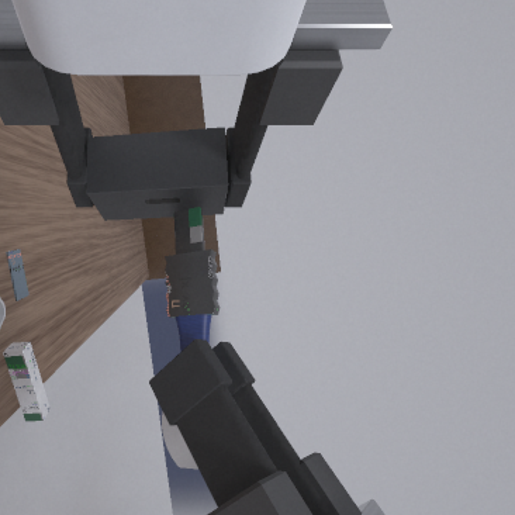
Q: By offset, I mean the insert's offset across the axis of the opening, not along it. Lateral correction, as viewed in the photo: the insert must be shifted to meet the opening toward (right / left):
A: Left
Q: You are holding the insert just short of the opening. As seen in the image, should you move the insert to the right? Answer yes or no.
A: No
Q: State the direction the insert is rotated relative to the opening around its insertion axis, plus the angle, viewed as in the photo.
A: counterclockwise, 21°
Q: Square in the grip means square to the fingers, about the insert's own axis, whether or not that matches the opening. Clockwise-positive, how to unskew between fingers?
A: -12°
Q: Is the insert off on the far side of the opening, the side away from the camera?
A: Yes
